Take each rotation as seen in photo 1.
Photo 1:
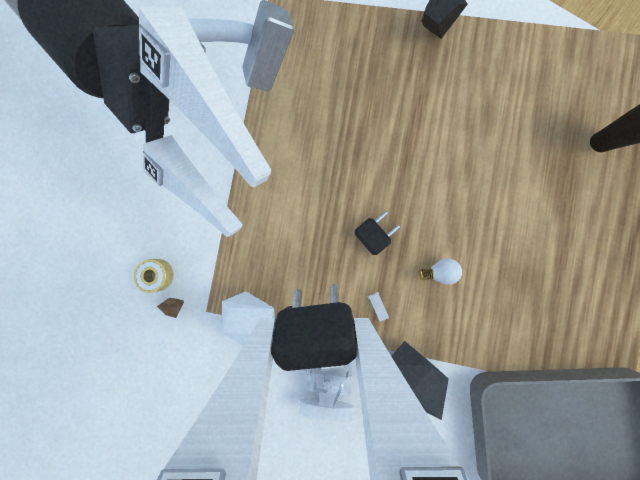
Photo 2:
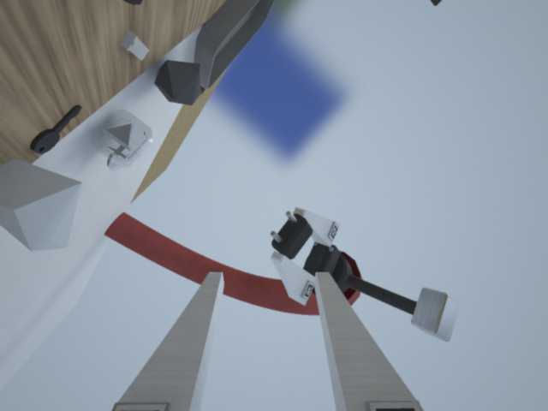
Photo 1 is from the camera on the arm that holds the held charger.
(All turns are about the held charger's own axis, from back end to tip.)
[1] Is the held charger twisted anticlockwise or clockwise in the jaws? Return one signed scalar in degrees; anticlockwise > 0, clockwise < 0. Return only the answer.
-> 12
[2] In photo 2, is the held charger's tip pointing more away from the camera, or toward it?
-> toward
